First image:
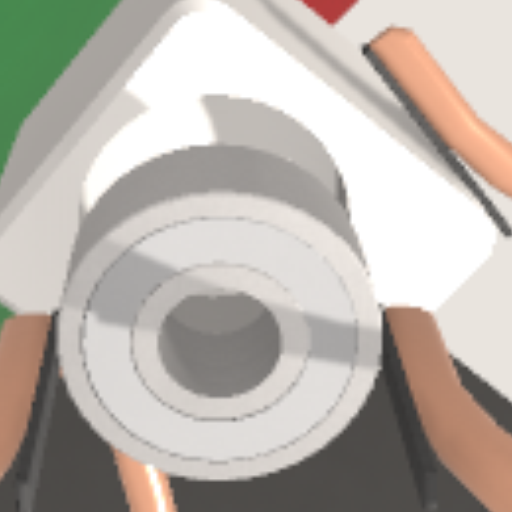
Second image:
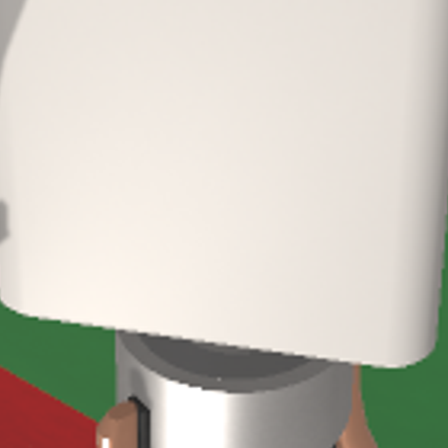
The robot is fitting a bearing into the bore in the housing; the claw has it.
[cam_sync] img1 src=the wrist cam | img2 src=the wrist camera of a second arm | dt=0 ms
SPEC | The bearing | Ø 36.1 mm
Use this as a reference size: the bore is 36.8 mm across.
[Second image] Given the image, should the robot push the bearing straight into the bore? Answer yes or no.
Yes. It's lined up and straight, so guide it straight in.
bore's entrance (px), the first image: (214, 224)
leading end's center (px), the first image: (216, 284)
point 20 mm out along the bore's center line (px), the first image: (217, 290)
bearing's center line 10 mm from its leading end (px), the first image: (218, 322)
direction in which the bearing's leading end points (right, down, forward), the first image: [-0.01, -0.36, 0.93]
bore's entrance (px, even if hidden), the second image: (236, 203)
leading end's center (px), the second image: (235, 310)
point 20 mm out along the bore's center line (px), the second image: (234, 321)
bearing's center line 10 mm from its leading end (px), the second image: (234, 366)
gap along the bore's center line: 18.1 mm
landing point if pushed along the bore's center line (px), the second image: (236, 203)
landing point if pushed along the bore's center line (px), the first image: (213, 225)
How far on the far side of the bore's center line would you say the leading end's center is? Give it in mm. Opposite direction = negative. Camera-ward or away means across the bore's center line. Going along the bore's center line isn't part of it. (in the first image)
0.1
